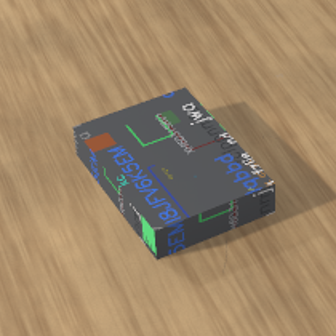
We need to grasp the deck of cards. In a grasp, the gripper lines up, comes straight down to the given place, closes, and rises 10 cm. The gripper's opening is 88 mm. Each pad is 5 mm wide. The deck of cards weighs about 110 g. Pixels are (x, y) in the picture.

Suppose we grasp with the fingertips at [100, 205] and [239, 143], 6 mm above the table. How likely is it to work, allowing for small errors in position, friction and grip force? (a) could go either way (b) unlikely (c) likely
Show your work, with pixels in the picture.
Way in: clear.
The fingers overlap it by 13 mm from their tips.
Width at the pads: 70 mm
Once gripped, the pads press on it about 5° from head-on.
Weight: about 110 g
Center of mass: [171, 168], 0 mm horizontally from the middle of where it's gripped
The pads can hold that.
Answer: c
